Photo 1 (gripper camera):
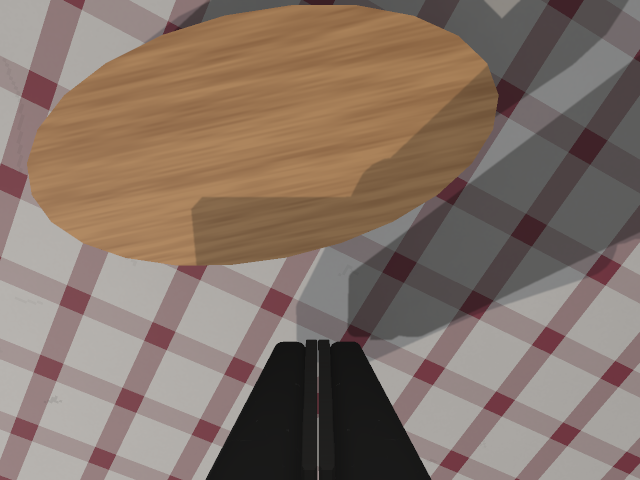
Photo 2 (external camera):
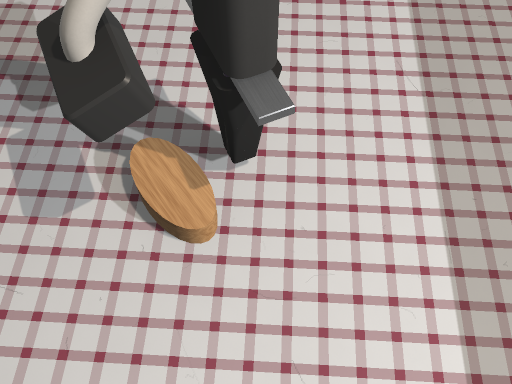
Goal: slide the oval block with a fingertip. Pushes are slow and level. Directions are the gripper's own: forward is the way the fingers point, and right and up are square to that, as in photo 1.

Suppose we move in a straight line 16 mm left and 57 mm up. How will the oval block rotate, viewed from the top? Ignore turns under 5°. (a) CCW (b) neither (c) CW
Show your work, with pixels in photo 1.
The push goes from [317, 371] to [221, 90].
In photo 1, it goes mostly up.
The center of mass is at [263, 137].
The push's line passes left of the center of mass.
Pushing up, left of the center of mass, turns it clockwise.
Answer: c
